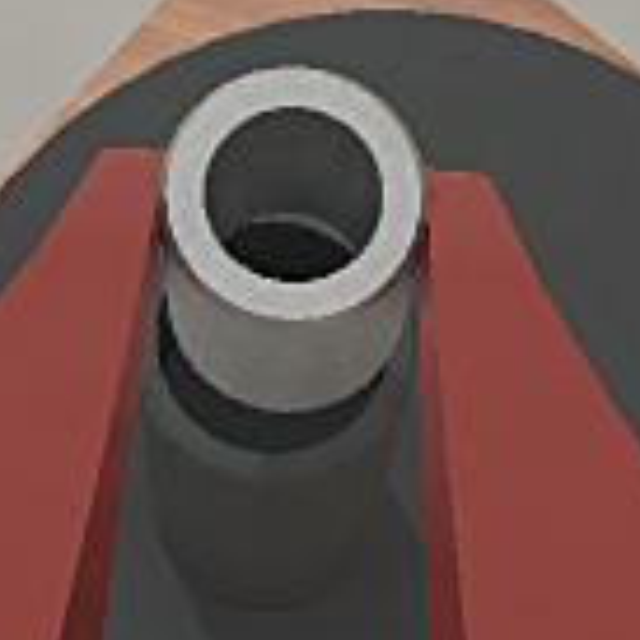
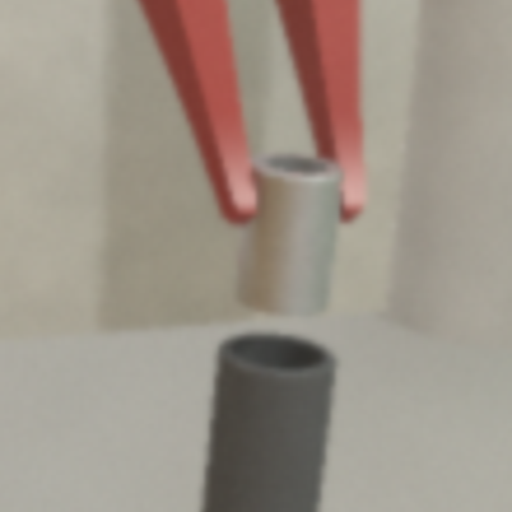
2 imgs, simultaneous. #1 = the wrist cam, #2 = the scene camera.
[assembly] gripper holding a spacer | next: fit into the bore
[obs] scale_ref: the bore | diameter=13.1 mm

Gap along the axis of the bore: 8 mm
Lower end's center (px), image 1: (287, 290)
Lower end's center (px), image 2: (281, 300)
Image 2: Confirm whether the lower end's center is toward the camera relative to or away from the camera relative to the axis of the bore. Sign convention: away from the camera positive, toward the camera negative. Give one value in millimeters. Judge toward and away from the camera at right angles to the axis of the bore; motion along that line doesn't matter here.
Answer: -1
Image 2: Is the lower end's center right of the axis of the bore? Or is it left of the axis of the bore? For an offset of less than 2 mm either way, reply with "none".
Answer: none
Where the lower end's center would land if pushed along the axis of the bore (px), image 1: (284, 324)
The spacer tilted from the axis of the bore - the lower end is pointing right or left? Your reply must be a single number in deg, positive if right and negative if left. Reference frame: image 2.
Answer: 0
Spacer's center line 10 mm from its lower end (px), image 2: (289, 229)
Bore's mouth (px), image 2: (277, 352)
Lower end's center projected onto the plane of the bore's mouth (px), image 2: (275, 354)
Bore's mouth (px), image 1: (272, 335)
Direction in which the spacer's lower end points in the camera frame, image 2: [-0.10, 0.95, 0.28]
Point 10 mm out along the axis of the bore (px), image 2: (285, 283)
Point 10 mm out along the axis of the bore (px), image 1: (274, 291)
